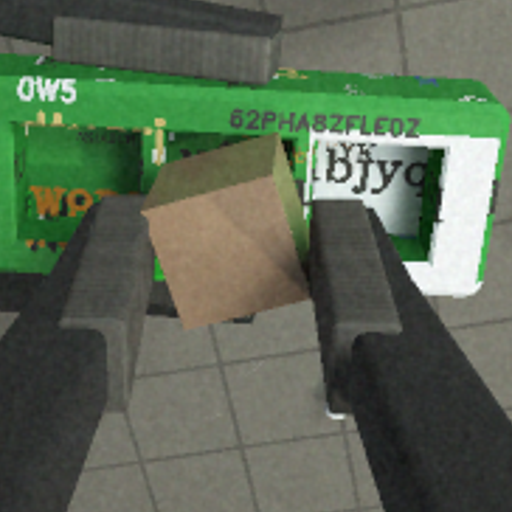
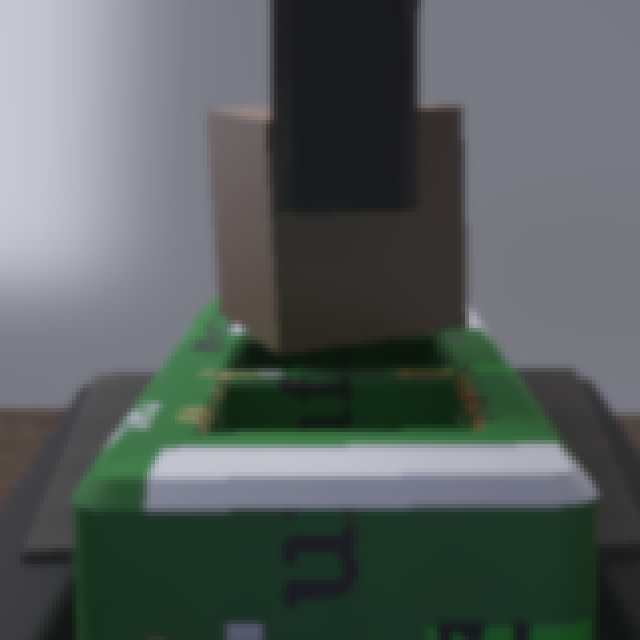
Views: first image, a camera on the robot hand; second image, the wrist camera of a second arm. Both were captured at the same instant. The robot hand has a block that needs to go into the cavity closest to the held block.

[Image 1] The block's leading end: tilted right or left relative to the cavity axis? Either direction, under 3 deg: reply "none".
Right
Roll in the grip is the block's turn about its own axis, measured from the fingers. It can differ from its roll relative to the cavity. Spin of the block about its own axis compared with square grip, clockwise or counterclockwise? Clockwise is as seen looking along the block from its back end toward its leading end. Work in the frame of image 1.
Counterclockwise
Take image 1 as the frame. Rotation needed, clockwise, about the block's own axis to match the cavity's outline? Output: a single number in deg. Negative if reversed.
21.1
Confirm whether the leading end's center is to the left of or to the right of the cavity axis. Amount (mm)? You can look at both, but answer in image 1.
2 mm right
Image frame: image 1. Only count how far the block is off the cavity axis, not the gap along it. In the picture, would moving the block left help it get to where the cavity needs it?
Yes
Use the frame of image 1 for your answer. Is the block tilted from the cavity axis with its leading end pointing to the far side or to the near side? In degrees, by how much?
2.0 deg to the far side
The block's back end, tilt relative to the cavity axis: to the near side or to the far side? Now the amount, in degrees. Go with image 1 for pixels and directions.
2.0 deg to the near side
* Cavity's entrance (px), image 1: [225, 196]
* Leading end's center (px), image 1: [238, 203]
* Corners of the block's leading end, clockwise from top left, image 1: [162, 164], [278, 131], [313, 241], [200, 270]
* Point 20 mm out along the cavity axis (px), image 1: [223, 247]
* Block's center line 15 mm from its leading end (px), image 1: [230, 237]
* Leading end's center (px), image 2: [338, 321]
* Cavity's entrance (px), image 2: [339, 350]
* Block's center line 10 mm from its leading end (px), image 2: [334, 225]
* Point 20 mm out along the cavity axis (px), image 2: [336, 152]
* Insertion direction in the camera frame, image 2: [0.02, 0.99, 0.17]
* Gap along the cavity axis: 3 mm
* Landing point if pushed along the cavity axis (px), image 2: [339, 346]
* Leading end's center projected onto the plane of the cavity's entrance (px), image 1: [238, 196]
